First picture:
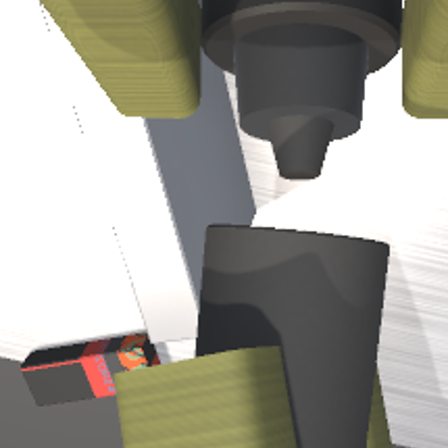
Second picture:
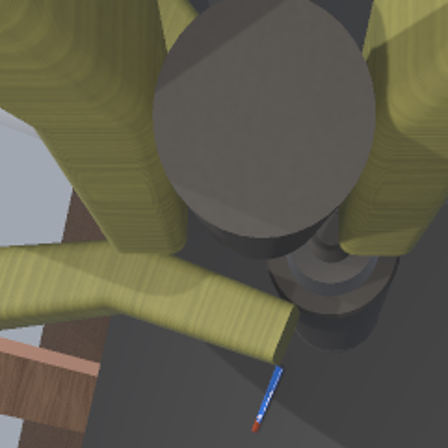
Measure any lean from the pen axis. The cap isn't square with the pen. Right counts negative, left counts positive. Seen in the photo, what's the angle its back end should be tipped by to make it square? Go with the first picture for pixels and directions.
-5°
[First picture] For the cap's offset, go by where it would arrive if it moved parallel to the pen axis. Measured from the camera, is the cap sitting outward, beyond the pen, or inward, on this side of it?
Inward
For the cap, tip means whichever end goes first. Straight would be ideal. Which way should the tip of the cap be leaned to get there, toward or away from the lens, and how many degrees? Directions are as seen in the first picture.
Away from the lens, 8°
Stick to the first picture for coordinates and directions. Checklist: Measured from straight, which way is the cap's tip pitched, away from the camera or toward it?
The tip is pitched 8° toward the camera.
